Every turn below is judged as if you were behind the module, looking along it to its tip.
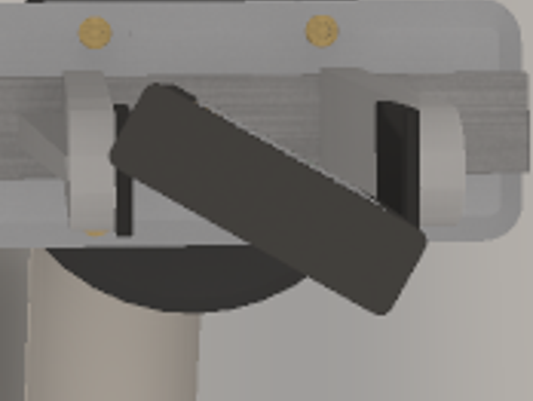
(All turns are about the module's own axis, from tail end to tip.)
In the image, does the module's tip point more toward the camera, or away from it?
toward

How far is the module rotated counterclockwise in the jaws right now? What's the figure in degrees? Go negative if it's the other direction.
30
